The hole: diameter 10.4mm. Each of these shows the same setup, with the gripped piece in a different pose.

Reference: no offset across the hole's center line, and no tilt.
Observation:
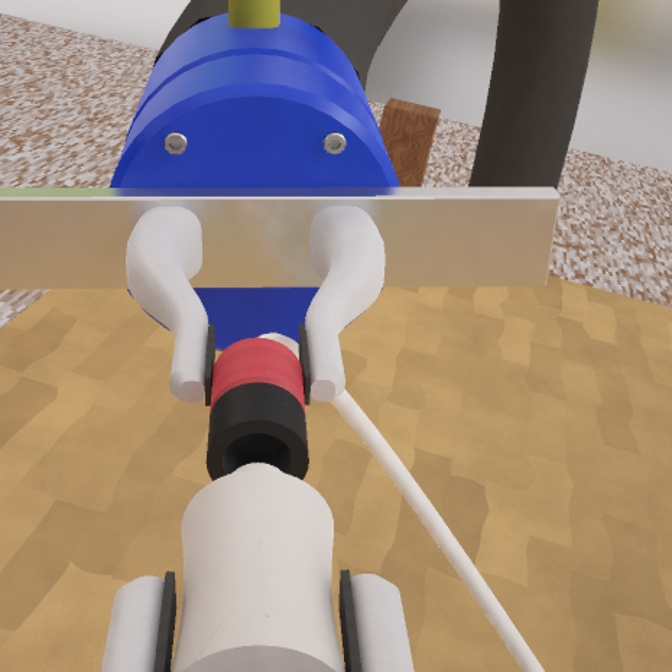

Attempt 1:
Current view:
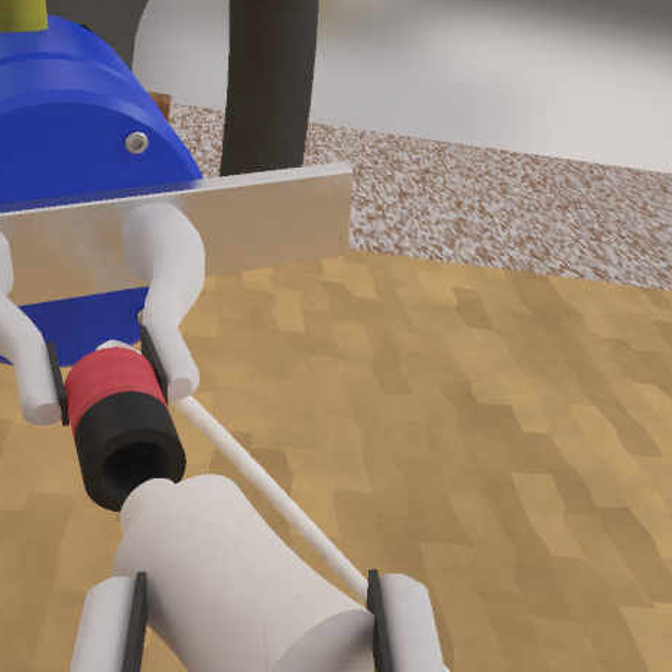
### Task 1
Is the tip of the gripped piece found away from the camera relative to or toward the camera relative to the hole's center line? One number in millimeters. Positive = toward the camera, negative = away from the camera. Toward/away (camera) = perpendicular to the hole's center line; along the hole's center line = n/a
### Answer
+1
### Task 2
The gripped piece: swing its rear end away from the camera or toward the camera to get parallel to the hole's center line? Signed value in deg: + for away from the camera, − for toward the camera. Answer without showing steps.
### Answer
-4
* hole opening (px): [135, 471]
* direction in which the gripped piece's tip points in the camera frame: [-0.62, -0.36, 0.70]

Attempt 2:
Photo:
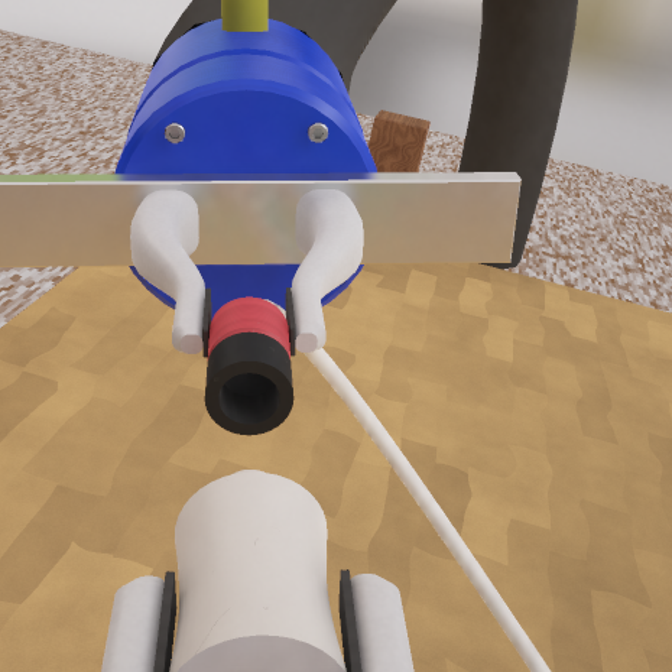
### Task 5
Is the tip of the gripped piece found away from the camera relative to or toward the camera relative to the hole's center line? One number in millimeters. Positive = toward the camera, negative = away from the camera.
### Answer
+2
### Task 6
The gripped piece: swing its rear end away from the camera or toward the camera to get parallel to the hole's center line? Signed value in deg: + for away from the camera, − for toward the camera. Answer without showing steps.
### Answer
+2
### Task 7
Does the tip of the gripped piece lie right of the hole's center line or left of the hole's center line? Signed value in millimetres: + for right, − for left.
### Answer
0
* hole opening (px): [249, 398]
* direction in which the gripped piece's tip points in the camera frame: [-0.06, -0.38, 0.92]

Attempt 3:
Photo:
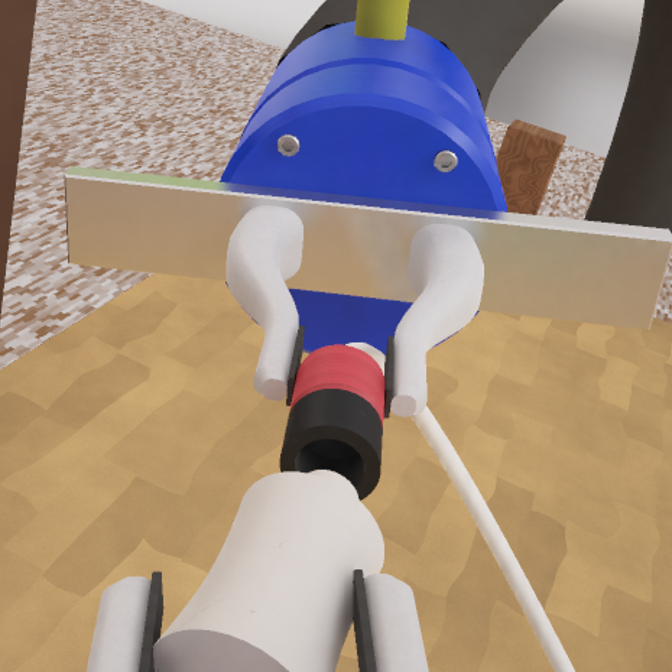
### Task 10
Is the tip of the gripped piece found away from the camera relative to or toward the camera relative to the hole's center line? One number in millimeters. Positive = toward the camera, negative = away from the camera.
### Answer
+1
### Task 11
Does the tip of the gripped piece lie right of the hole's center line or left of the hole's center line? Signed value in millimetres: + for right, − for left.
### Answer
0
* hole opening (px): [329, 467]
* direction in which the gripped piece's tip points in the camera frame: [0.35, -0.39, 0.85]

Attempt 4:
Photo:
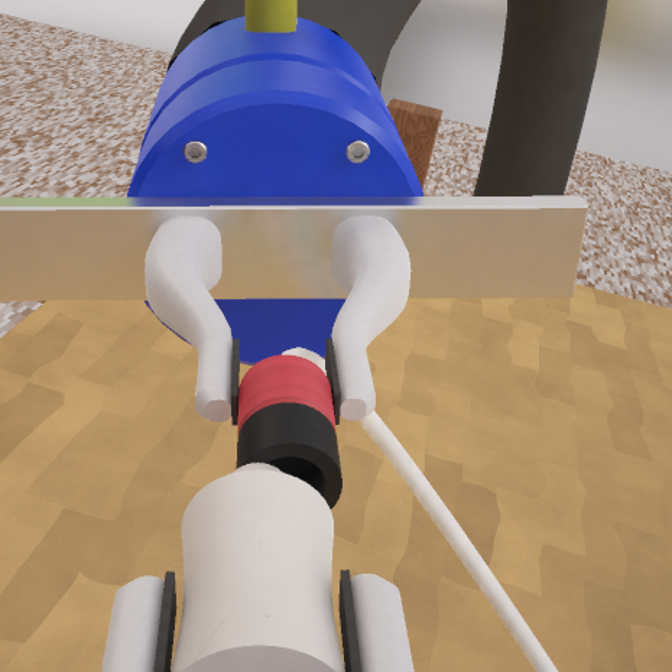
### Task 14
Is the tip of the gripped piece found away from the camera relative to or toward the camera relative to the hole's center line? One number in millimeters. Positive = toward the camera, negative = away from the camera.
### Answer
0
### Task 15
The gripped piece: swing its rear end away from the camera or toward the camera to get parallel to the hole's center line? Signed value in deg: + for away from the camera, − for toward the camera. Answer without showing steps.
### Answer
0
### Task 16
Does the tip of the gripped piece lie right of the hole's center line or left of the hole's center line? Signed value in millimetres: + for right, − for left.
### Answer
-4
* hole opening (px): [289, 485]
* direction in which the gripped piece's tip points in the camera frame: [-0.02, -0.43, 0.90]

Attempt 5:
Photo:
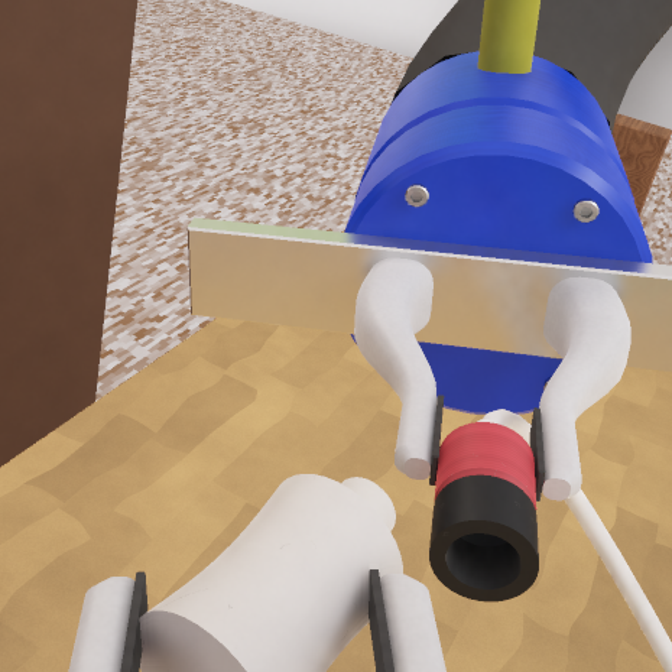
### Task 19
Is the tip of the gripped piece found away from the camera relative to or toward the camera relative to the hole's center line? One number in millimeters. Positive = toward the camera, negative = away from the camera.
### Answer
+9
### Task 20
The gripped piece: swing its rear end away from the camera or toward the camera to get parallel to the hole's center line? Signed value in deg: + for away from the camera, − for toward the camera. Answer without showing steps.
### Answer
-1
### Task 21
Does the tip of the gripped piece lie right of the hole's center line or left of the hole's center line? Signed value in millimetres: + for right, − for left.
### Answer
-16
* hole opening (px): [483, 561]
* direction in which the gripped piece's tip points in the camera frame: [0.59, -0.36, 0.73]

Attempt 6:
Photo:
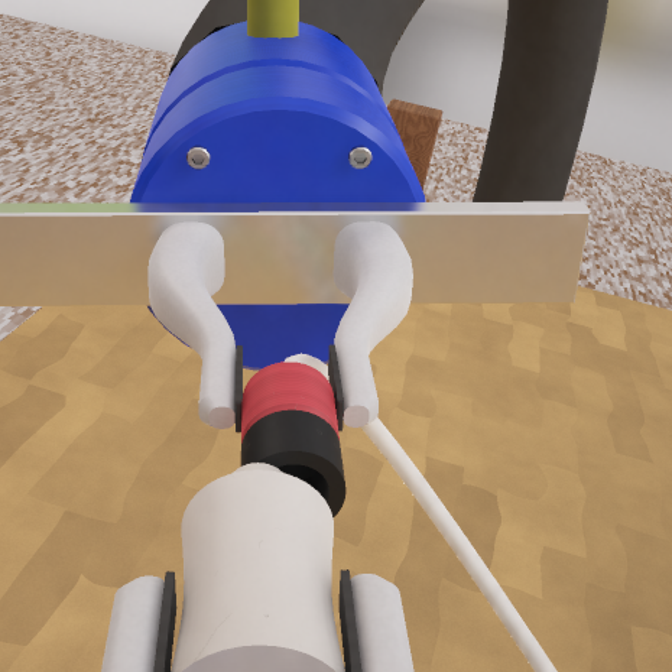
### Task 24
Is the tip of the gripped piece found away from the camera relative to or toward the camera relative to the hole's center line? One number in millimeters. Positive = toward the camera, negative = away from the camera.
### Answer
+1
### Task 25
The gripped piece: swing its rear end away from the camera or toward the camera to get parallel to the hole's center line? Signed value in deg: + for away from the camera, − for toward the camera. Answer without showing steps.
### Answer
0
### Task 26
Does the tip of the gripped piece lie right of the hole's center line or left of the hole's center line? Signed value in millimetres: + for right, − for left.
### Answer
-5
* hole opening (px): [293, 493]
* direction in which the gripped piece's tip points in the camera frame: [-0.02, -0.43, 0.90]

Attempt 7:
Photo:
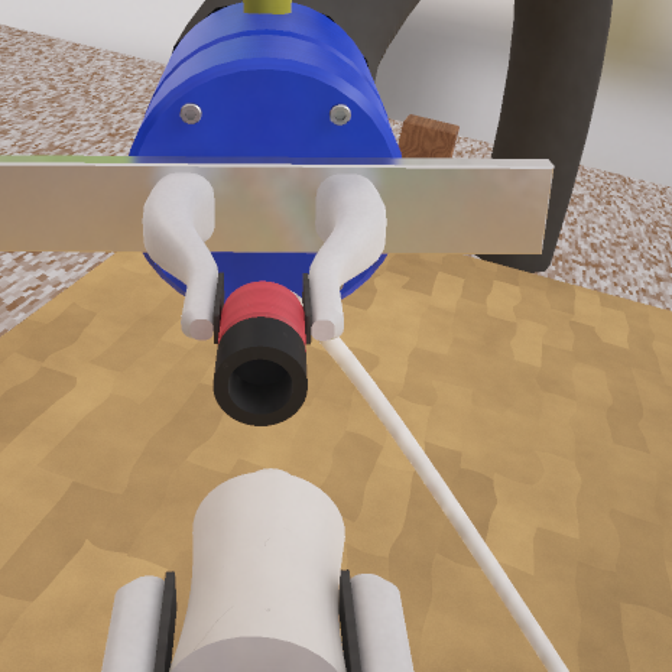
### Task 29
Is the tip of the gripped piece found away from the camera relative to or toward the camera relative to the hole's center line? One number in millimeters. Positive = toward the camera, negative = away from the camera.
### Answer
-5
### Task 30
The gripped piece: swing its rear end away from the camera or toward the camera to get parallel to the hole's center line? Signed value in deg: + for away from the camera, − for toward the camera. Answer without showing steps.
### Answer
+2
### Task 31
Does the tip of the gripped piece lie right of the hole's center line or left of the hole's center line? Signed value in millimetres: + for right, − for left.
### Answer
+2
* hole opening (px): [260, 387]
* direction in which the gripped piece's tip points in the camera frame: [0.04, -0.38, 0.92]
